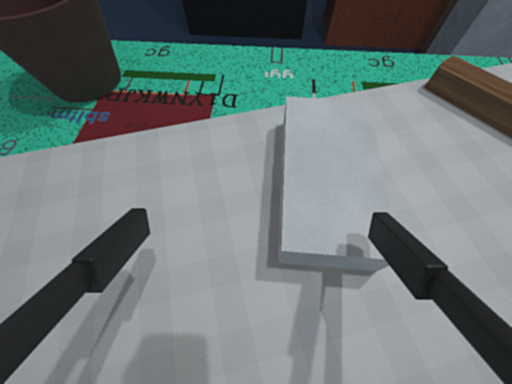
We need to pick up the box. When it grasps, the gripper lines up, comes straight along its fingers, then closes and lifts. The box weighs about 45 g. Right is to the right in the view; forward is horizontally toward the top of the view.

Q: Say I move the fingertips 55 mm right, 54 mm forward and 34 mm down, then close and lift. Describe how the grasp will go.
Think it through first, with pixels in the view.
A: Open fingertips: (265, 165) and (411, 167)
Their height above the table: 10 mm
Way in: clear.
The fingers overlap it by 33 mm from their tips.
Width at the pads: 58 mm
Once gripped, the pads press on it head-on.
Weight: about 45 g
Center of mass: (327, 174)
The pads can hold that.
Answer: It's held firmly, and lifts cleanly.

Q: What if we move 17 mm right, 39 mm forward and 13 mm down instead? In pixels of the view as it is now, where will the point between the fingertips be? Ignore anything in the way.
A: (287, 168)

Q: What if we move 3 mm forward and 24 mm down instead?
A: (258, 234)

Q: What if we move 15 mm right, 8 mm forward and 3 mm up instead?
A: (290, 204)

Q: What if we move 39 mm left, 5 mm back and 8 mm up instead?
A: (163, 228)

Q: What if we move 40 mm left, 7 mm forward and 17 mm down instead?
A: (182, 223)

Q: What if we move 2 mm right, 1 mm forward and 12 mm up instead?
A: (264, 210)
